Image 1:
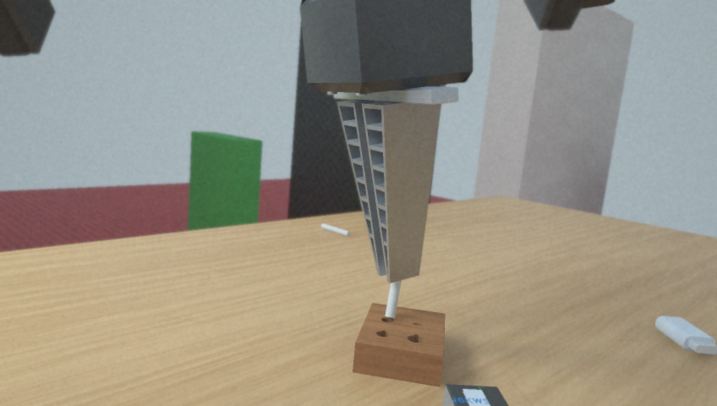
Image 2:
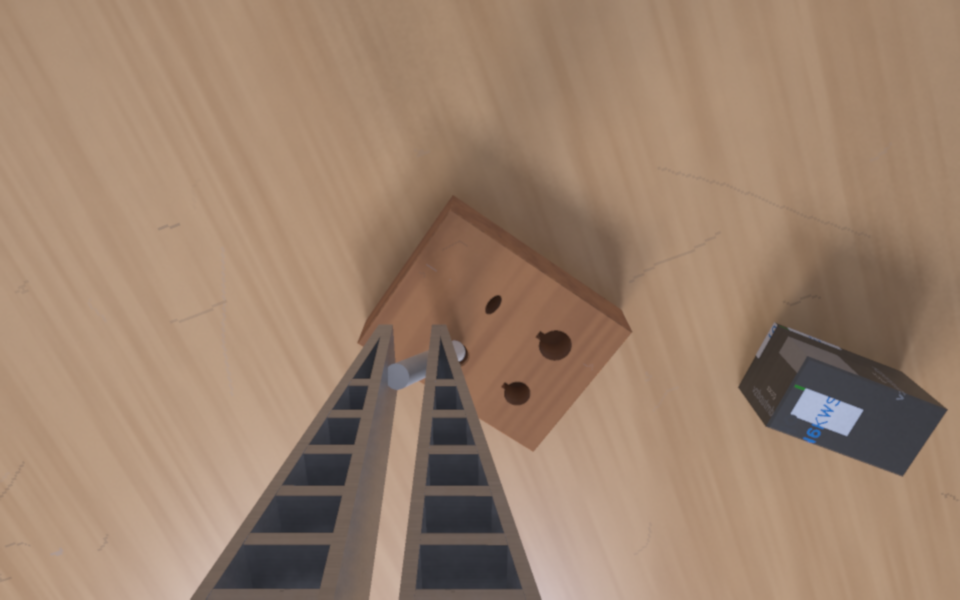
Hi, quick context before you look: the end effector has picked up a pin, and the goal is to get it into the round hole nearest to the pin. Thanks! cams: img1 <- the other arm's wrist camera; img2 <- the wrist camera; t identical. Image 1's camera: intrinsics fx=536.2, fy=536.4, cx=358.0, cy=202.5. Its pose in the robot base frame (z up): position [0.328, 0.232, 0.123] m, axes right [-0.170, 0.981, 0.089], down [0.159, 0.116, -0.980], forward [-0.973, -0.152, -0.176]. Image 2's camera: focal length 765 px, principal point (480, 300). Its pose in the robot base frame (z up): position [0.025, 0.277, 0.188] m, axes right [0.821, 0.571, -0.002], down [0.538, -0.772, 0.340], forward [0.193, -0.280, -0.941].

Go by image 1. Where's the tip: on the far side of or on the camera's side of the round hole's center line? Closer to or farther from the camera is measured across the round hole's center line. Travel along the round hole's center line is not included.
Far side
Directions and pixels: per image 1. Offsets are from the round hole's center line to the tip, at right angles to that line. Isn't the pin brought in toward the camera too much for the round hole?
No
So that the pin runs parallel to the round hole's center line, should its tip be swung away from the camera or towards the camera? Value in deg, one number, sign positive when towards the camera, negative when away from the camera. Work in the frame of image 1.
-22
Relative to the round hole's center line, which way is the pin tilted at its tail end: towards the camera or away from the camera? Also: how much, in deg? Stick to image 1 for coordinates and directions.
Away, 22°
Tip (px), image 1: (389, 317)
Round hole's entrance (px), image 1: (387, 319)
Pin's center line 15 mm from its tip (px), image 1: (395, 288)
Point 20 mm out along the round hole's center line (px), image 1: (391, 283)
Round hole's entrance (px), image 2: (455, 354)
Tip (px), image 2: (454, 351)
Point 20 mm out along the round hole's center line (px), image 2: (453, 391)
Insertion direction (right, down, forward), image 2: [0.00, -0.34, 0.94]
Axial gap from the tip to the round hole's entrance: 1.2 mm
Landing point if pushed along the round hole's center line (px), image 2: (454, 349)
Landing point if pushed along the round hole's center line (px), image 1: (389, 319)
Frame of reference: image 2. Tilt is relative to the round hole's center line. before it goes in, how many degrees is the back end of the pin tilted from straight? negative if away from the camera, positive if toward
+14°
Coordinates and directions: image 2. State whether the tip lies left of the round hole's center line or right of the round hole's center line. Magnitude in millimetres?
Left, 0.4 mm
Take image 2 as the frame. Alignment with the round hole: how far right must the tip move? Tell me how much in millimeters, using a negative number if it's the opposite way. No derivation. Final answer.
+0.4
